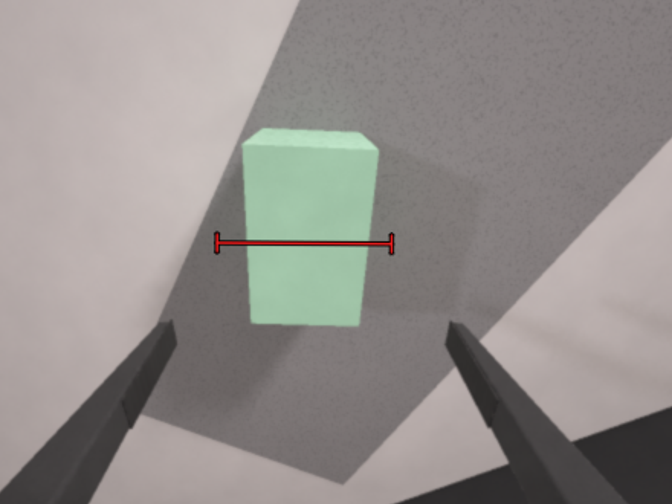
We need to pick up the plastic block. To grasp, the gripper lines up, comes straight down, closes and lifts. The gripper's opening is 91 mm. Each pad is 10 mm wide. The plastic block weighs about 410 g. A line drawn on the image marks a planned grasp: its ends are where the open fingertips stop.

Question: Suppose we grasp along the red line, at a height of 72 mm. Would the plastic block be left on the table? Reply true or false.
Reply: false
